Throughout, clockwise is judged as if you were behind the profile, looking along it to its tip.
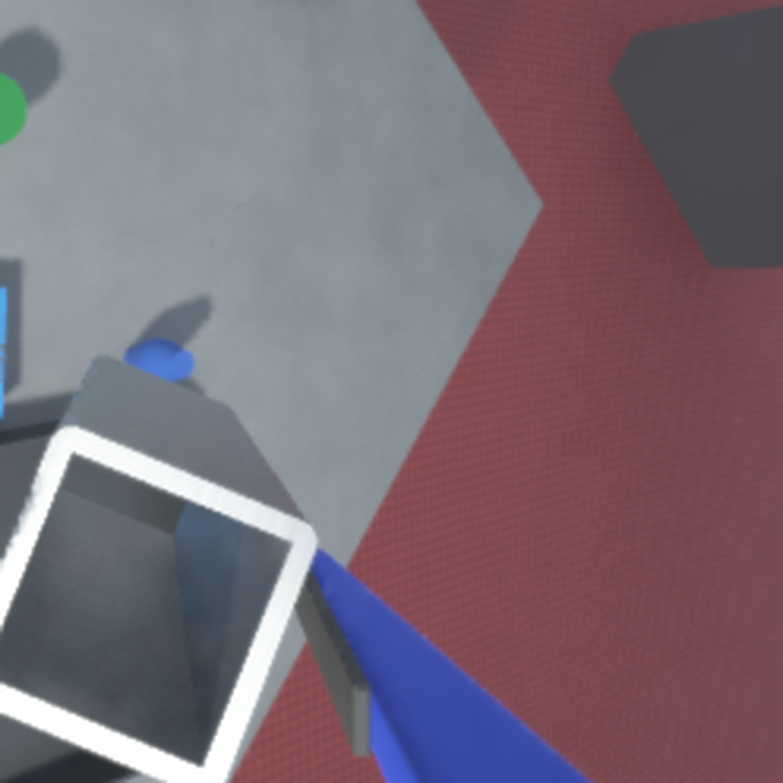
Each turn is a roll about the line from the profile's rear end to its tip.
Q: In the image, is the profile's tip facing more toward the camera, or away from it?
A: Away
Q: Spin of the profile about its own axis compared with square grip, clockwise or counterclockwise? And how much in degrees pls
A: 22 degrees clockwise
